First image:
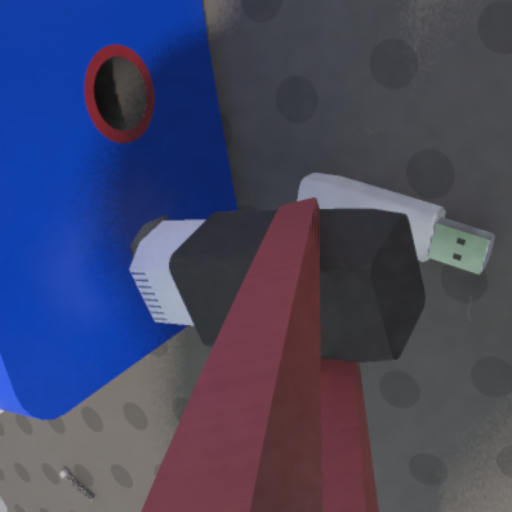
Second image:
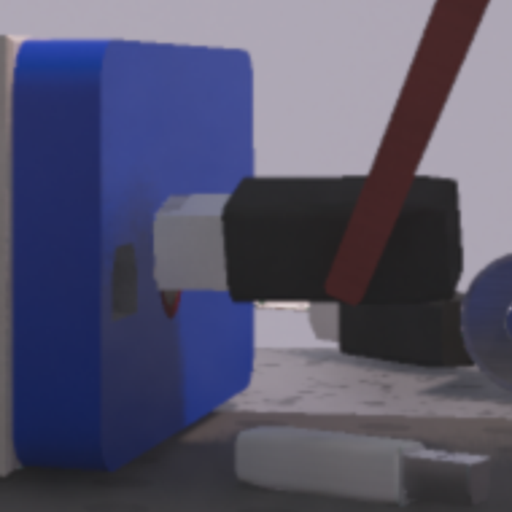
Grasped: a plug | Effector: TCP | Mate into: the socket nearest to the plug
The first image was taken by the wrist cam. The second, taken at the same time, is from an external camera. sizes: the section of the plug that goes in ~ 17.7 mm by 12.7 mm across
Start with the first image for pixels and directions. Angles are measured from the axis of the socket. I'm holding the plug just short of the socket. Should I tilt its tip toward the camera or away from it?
Toward the camera.
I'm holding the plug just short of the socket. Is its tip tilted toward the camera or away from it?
Away from the camera.
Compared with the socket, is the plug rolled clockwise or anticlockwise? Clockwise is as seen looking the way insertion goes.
Anticlockwise
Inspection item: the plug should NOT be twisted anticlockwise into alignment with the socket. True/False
True
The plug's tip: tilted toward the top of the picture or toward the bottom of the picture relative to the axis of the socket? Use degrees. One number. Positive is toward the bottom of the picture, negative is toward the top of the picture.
-1
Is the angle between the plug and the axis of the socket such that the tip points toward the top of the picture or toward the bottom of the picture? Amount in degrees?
Up, 1 degree
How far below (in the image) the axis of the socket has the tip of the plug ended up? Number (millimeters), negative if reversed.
3
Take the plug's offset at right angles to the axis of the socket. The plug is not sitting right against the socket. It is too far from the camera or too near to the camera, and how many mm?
Too near to the camera, by 7 mm.
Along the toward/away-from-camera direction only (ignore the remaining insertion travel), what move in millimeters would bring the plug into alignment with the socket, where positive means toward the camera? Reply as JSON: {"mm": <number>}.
{"mm": -7}
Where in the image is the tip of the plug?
(160, 276)
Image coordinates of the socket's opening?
(157, 263)
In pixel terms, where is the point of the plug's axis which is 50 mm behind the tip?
(398, 286)
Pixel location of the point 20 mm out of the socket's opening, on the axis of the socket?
(233, 263)
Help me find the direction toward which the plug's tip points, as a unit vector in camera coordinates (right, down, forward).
[-0.91, -0.04, 0.42]
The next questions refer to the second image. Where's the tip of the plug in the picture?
(164, 239)
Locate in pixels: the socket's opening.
(124, 280)
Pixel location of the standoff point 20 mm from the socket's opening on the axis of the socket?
(235, 285)
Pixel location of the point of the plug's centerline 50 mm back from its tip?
(452, 238)
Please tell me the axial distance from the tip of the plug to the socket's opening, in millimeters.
7 mm
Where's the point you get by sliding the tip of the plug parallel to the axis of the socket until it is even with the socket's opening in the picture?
(124, 238)
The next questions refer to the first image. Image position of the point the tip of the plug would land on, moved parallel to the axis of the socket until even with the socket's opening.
(133, 276)
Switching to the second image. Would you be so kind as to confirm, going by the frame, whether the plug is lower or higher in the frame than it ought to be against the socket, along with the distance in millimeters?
Higher, 8 mm
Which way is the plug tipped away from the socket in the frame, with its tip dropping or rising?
dropping
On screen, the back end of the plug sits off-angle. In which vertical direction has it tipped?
Up
